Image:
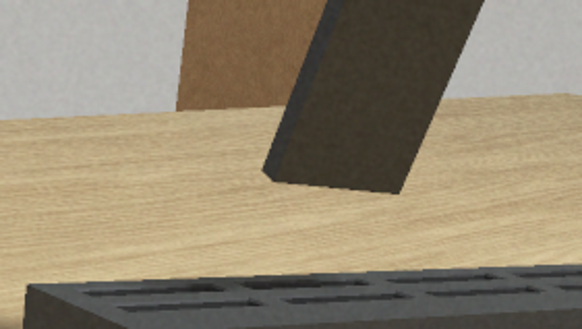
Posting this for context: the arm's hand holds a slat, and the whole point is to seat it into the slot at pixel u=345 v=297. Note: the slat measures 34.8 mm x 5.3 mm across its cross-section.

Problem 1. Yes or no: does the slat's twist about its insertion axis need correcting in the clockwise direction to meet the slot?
No

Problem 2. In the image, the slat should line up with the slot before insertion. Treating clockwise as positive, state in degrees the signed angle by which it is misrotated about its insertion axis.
+4°

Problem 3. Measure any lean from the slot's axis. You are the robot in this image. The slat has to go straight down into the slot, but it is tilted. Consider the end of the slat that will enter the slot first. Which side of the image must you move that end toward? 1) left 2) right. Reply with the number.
2

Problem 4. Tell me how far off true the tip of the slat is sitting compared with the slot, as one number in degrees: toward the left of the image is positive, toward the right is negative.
14°

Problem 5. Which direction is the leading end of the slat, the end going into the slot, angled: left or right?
left

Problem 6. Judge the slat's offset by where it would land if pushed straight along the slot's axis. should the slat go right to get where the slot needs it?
yes

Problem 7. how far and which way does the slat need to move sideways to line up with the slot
7 mm right

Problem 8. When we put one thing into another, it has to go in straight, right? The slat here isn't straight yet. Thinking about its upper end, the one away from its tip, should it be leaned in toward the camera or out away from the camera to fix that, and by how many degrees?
Out away from the camera, 11 degrees.

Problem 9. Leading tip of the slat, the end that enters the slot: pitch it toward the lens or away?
Toward the lens

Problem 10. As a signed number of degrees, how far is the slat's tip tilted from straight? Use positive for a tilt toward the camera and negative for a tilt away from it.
-11°
